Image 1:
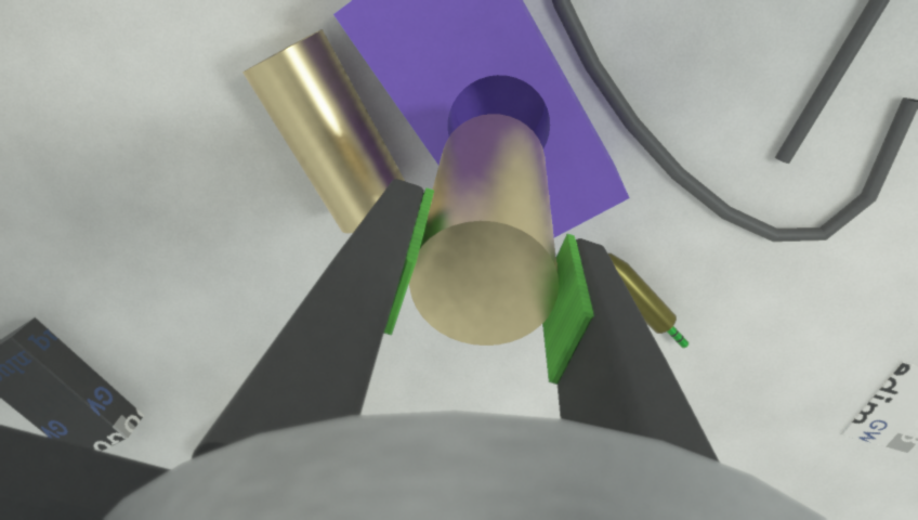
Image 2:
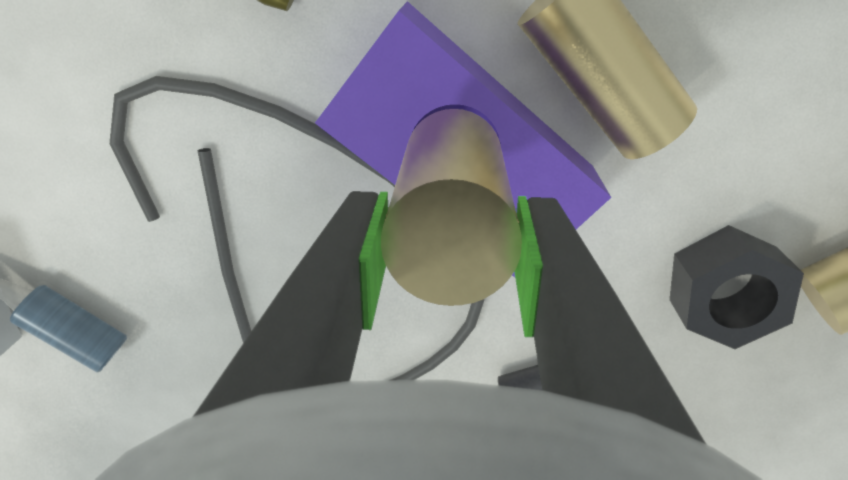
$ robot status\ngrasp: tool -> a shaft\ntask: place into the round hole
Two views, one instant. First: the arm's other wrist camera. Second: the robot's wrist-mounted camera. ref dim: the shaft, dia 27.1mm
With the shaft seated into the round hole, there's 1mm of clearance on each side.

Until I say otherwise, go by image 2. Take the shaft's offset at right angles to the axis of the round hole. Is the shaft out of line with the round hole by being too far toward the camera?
Yes
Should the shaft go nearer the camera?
No
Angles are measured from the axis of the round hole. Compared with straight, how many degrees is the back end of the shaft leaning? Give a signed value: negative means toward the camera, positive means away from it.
-2.2°
